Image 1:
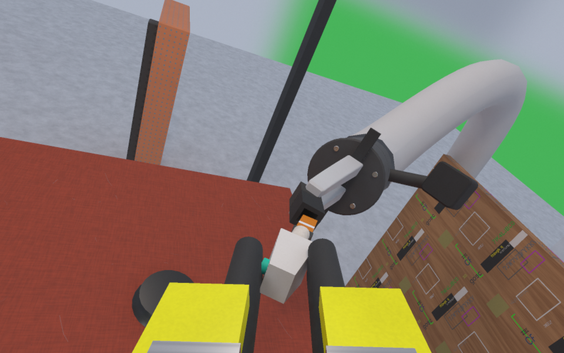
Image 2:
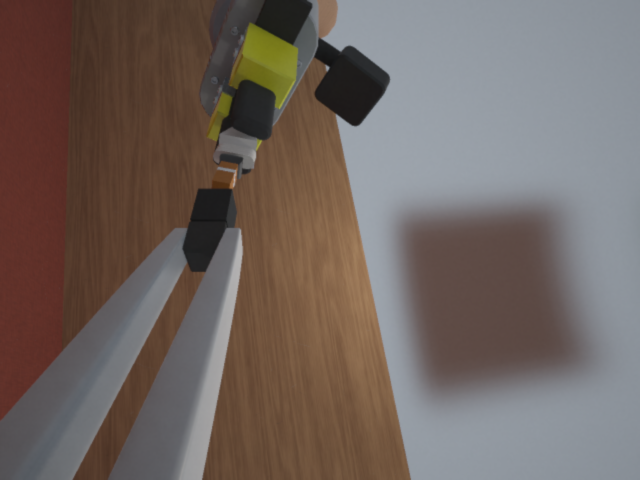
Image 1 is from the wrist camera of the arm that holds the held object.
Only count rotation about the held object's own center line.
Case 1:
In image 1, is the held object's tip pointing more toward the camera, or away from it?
Away

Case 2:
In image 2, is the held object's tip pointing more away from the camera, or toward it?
Toward

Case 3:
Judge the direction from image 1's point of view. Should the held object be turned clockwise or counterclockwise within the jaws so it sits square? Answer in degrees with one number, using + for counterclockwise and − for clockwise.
19
